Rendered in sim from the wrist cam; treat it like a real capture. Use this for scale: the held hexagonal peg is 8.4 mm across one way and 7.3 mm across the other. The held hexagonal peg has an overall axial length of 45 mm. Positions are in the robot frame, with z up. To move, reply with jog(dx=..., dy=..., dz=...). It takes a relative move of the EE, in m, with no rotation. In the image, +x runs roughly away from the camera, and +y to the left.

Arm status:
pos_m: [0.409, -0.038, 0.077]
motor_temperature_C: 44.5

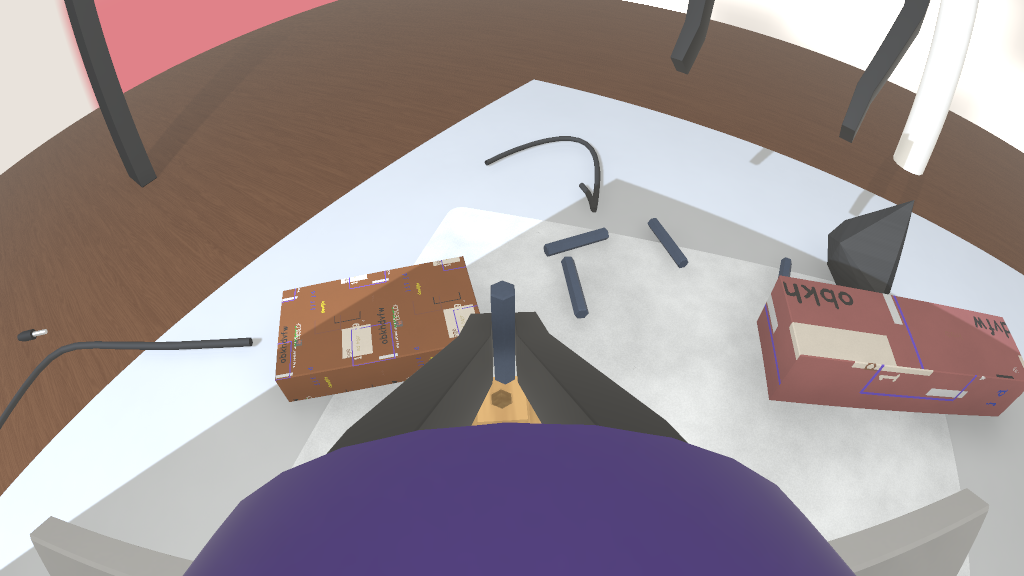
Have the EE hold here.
jog(dx=0.000, dy=0.000, dz=0.000)
